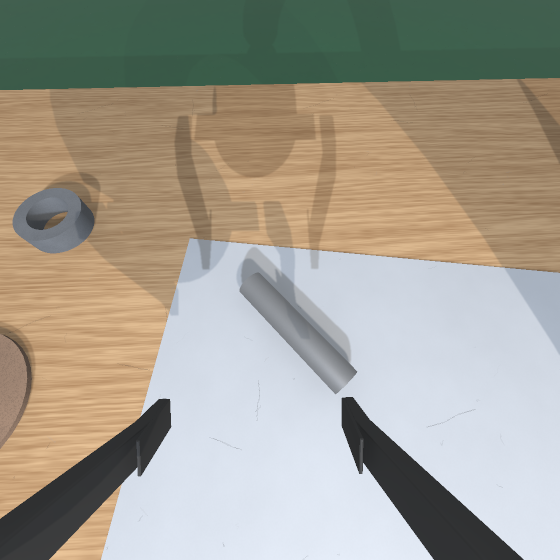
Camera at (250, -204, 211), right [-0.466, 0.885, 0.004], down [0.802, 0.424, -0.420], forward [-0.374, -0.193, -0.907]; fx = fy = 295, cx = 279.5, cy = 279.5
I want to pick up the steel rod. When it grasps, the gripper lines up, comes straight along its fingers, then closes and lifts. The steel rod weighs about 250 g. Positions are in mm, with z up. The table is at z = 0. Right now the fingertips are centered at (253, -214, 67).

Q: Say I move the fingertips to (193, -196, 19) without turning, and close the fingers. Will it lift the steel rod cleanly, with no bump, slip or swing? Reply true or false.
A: false

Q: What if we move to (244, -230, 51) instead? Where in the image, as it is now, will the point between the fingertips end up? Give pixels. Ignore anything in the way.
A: (239, 379)

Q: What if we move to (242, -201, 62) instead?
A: (292, 403)

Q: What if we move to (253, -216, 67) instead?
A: (251, 409)

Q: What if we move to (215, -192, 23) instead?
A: (322, 369)

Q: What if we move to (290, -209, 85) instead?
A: (212, 521)
